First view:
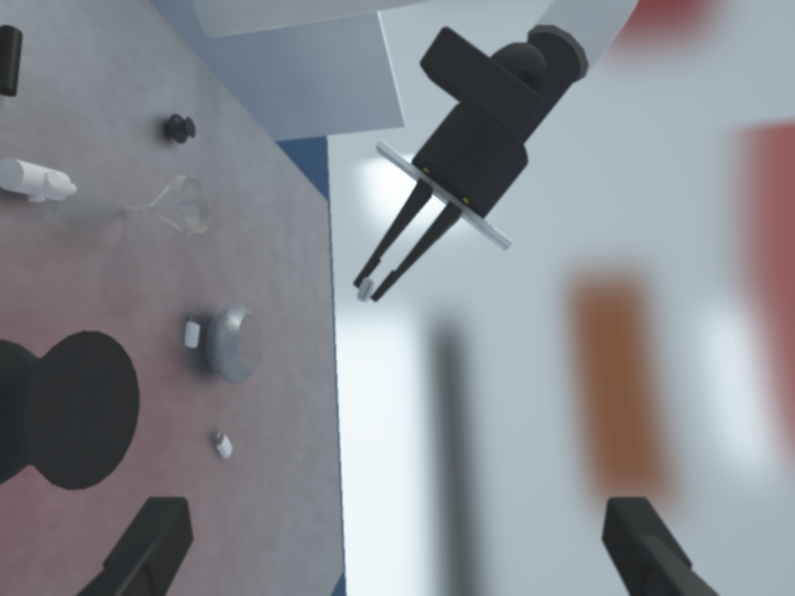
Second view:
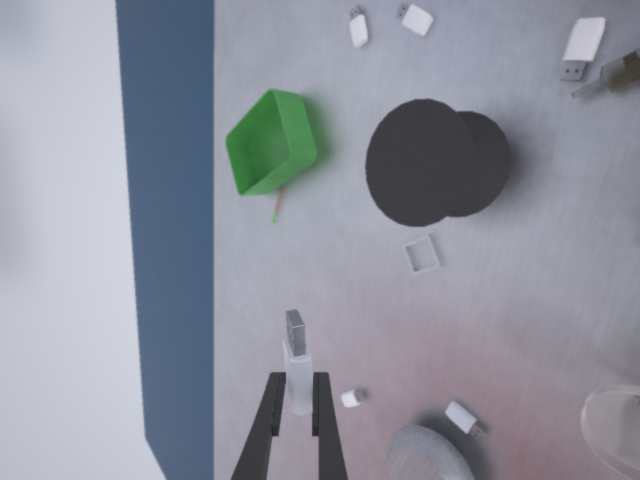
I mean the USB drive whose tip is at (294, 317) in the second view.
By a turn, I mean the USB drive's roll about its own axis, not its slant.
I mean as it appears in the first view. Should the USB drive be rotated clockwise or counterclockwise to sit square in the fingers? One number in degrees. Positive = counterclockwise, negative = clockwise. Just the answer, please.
-16
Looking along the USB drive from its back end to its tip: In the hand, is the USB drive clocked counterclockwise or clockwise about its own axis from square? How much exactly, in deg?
Clockwise, 16 degrees
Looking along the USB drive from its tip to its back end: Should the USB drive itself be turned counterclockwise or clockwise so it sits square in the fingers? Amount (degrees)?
Clockwise, 16 degrees
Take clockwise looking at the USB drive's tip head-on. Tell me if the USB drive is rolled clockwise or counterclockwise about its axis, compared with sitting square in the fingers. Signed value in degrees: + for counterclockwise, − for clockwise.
16
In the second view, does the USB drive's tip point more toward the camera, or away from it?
Toward
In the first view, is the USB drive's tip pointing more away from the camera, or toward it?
Toward
